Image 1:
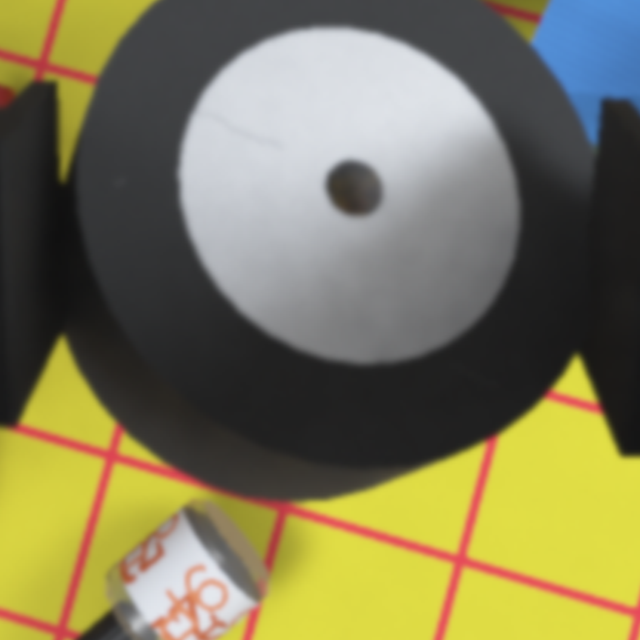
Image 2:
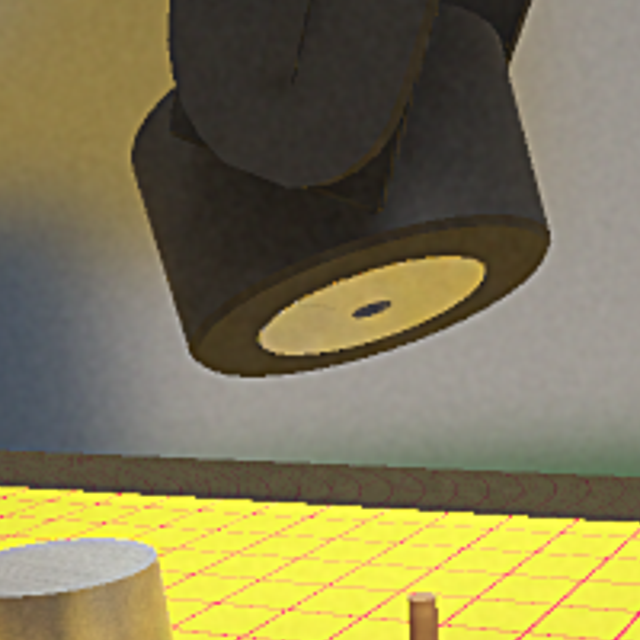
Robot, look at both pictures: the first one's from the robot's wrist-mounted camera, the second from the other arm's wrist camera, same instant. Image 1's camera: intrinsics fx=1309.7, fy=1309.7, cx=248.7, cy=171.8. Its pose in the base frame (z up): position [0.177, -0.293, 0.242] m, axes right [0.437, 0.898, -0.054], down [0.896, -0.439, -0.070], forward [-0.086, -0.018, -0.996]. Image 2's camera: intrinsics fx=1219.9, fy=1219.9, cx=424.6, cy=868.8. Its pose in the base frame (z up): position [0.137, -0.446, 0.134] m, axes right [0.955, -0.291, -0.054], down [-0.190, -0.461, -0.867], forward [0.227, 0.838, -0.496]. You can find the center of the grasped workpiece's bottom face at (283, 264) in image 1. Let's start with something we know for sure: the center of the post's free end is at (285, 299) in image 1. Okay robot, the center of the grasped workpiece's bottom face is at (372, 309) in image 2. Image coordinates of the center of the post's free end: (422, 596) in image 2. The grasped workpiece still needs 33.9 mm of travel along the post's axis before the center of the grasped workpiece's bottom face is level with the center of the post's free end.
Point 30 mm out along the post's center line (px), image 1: (277, 307)
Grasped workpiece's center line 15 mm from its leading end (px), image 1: (331, 213)
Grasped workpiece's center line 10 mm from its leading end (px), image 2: (346, 220)
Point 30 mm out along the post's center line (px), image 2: (407, 344)
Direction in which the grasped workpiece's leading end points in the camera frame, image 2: [0.28, 0.95, 0.16]
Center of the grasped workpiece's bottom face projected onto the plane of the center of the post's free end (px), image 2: (391, 595)
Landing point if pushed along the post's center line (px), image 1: (291, 264)
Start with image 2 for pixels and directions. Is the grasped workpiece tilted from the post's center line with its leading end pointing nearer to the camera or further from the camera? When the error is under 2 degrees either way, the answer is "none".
Nearer
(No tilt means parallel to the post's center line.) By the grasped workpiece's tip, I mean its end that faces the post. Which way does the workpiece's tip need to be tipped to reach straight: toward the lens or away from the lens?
Away from the lens, by 20°.
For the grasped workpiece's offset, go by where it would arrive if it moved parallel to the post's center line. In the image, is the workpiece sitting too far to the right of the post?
No
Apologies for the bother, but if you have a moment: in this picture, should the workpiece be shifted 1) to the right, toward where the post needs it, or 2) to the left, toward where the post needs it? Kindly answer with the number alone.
1
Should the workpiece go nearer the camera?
Yes
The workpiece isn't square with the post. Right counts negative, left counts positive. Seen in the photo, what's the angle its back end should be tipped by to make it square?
-13°
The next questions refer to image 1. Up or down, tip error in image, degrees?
Down 16°
